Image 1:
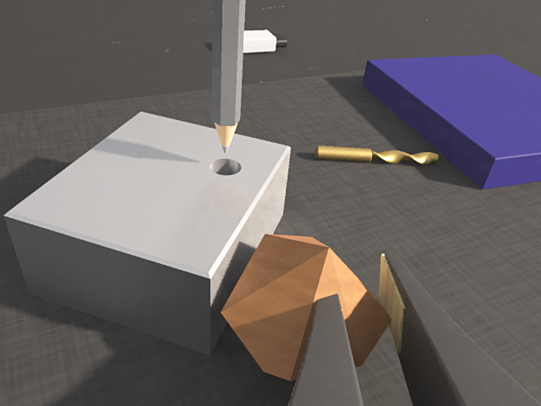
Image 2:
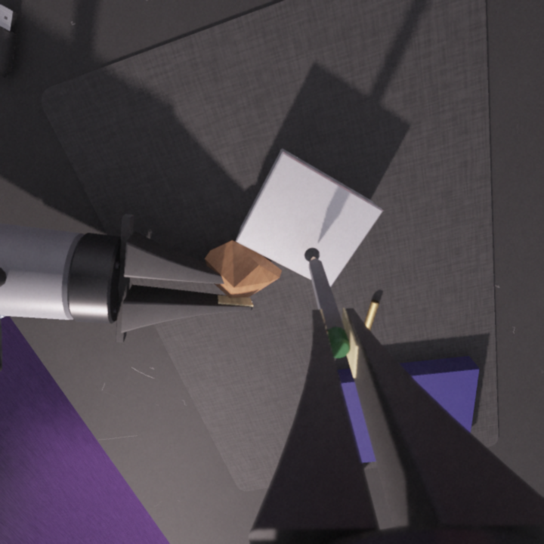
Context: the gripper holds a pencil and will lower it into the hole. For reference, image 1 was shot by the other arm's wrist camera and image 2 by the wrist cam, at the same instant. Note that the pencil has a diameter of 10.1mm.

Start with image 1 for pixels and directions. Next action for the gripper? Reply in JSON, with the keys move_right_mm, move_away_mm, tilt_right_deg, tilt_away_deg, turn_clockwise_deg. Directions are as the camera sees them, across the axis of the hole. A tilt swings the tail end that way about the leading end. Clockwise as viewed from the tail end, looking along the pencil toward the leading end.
{"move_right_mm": 0.4, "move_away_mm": 0.0, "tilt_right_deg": 0, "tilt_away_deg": 0, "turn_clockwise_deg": 0}
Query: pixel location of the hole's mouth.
[225, 166]
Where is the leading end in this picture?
[225, 152]
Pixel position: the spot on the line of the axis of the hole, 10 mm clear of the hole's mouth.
[226, 143]
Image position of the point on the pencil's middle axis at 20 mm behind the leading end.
[226, 102]
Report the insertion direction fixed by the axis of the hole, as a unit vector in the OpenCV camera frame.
[-0.08, 0.80, 0.60]
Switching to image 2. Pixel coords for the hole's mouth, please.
[312, 255]
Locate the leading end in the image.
[313, 257]
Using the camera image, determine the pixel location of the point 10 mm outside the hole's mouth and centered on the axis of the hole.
[313, 260]
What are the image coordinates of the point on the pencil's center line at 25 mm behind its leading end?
[317, 271]
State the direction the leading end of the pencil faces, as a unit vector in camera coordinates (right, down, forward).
[0.01, -0.40, 0.91]
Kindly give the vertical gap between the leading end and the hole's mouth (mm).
6.2
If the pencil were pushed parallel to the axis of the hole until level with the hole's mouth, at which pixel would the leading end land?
[312, 254]
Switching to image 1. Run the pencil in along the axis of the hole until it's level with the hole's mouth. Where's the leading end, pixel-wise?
[224, 166]
